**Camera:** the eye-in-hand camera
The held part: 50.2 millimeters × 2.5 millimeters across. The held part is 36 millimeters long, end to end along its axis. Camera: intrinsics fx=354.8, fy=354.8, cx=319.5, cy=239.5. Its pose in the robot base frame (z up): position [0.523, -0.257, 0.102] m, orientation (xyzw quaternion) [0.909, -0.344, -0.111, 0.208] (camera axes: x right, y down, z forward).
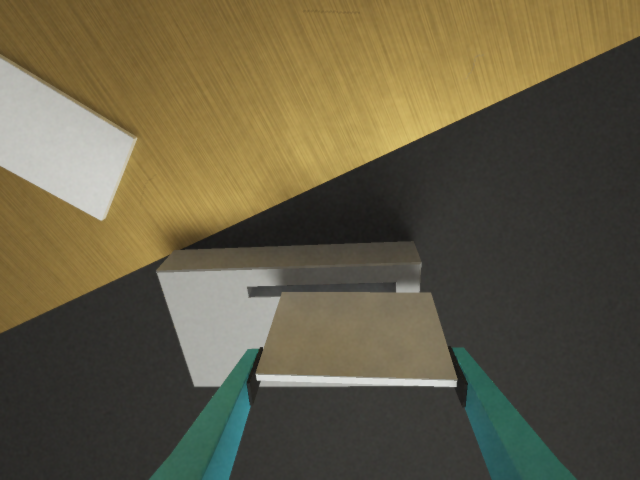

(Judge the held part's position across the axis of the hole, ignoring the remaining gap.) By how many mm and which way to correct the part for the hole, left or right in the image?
11.9 mm left
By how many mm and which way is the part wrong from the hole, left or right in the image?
11.9 mm right
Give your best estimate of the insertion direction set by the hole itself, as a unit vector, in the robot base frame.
[0.00, 0.00, -1.00]
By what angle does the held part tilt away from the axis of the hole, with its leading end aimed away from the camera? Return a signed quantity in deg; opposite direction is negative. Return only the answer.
0
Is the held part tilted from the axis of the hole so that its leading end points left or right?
right
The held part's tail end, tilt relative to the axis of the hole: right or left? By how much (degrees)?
left, 2°
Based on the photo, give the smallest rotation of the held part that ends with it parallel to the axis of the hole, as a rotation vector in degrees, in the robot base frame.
[1, 2, 0]
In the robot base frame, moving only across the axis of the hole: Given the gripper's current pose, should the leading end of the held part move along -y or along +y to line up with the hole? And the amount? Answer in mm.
+y, 7.6 mm
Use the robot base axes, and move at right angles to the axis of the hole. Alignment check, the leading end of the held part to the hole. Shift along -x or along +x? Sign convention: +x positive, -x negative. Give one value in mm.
-9.1
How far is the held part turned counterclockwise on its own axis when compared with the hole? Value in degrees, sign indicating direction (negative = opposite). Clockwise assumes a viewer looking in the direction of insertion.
0
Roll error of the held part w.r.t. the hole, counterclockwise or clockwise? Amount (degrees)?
0°
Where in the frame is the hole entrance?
(320, 290)
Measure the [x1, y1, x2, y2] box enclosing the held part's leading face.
[282, 291, 430, 298]
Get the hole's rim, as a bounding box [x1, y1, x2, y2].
[246, 282, 396, 297]
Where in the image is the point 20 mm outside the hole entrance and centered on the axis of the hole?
(316, 328)
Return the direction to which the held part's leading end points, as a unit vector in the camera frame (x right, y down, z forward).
[0.10, -0.46, 0.88]
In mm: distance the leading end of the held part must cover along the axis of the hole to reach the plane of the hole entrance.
2.8 mm
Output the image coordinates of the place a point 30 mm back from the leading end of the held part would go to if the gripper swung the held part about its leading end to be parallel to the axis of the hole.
(357, 361)
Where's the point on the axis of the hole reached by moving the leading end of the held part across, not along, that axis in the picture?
(320, 294)
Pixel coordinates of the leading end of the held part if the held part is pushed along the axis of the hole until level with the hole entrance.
(354, 290)
